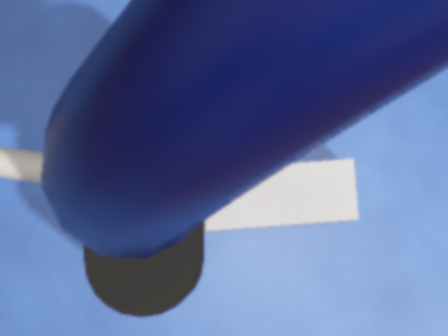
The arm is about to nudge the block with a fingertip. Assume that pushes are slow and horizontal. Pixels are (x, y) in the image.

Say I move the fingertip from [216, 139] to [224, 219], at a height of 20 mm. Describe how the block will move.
It slides, and turns counterclockwise by about 45° (seen from above).

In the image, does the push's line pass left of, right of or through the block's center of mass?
Left of it

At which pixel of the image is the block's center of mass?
[275, 197]
